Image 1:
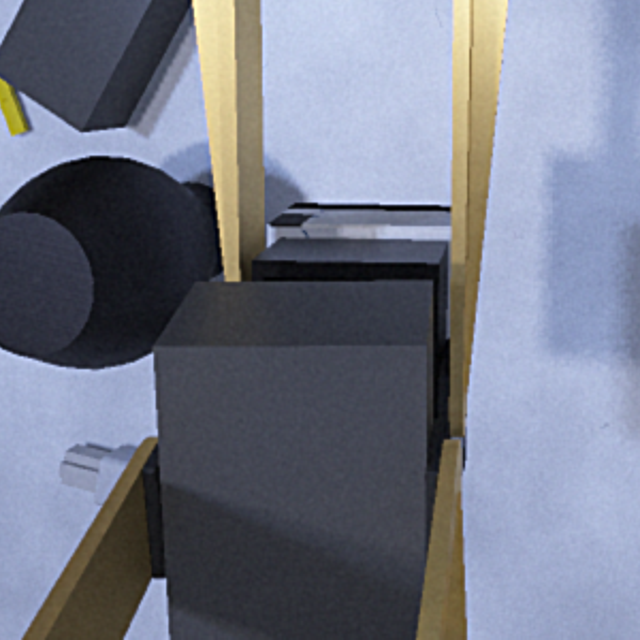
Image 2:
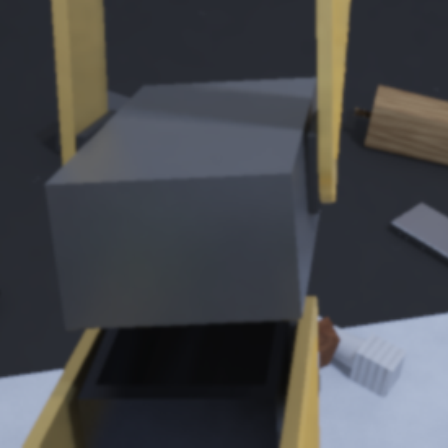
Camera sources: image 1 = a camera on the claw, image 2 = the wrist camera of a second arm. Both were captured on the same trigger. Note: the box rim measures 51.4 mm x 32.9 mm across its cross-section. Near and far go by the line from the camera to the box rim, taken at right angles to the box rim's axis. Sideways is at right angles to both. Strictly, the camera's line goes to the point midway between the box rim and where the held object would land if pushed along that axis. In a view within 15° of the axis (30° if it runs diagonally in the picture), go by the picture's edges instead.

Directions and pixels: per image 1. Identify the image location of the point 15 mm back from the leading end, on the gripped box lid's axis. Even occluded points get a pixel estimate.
x=305, y=487

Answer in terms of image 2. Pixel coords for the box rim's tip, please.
x=205, y=298

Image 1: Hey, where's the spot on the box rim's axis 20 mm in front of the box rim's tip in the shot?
x=323, y=445

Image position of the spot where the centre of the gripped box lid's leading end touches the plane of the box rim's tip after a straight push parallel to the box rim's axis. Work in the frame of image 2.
x=220, y=290

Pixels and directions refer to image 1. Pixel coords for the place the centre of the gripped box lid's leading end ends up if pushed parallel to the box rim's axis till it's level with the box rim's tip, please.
x=330, y=417

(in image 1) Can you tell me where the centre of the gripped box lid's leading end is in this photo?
x=319, y=438

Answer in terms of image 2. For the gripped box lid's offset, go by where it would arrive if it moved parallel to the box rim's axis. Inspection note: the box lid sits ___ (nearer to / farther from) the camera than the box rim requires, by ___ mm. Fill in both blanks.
Farther from, 2 mm

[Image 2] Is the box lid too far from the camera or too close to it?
Too far from the camera, by 2 mm.

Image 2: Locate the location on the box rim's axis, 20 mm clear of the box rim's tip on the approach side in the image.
x=197, y=210

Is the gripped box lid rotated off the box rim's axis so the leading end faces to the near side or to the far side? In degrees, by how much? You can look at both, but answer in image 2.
9° to the near side

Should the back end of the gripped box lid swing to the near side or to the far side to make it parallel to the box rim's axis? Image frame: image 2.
Near side

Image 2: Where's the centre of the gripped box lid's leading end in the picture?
x=216, y=245

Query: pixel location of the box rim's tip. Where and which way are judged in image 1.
x=344, y=404

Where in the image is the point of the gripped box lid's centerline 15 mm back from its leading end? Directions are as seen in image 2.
x=209, y=172

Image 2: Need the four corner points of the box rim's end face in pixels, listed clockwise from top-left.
x=153, y=223, x=301, y=223, x=275, y=398, x=77, y=398
